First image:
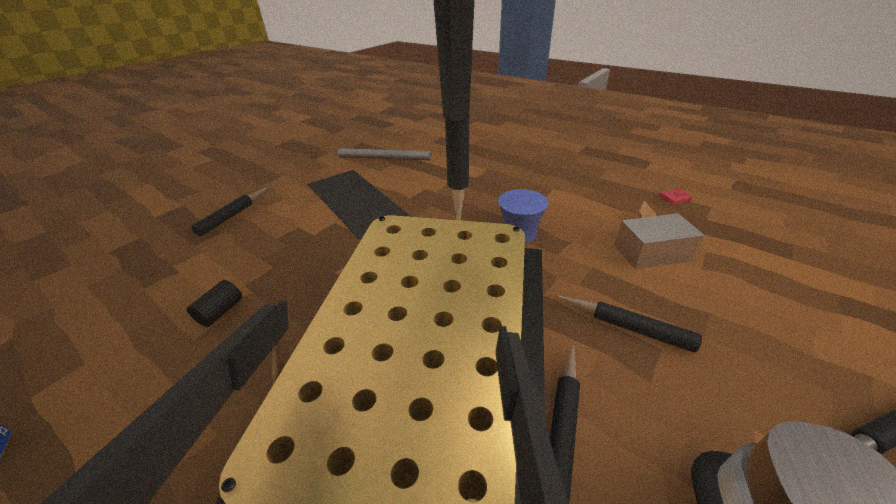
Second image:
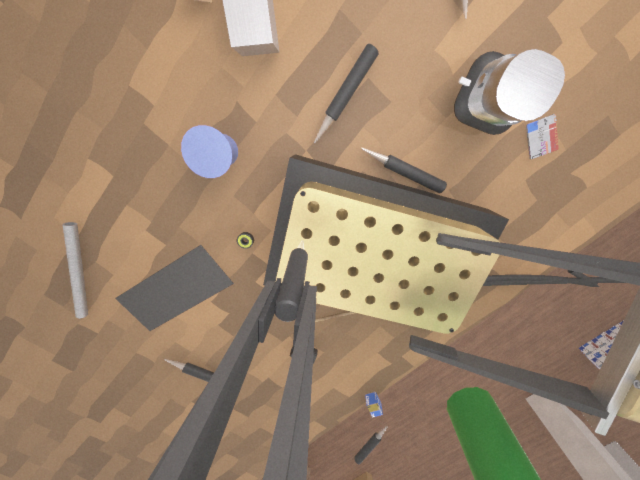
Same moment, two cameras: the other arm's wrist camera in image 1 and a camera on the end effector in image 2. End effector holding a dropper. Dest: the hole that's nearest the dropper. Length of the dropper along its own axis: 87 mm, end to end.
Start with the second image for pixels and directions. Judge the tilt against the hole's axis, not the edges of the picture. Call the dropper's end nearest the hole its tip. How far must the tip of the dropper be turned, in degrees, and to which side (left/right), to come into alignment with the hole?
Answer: 2 degrees, right

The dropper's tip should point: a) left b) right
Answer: b

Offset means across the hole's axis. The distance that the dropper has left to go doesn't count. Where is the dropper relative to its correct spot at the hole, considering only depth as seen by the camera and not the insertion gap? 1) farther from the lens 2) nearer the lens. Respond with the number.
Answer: 1

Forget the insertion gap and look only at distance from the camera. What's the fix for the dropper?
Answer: Move it toward the camera.
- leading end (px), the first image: [458, 222]
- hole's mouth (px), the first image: [464, 235]
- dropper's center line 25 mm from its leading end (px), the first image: [458, 186]
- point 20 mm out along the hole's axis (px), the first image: [464, 207]
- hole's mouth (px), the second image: [306, 233]
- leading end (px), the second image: [302, 241]
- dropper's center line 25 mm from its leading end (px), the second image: [299, 255]
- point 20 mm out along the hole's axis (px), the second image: [303, 243]
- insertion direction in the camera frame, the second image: [0.01, -0.36, 0.93]
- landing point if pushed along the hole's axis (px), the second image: [303, 237]
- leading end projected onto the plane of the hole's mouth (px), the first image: [458, 233]

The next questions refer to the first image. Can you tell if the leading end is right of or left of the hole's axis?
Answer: left
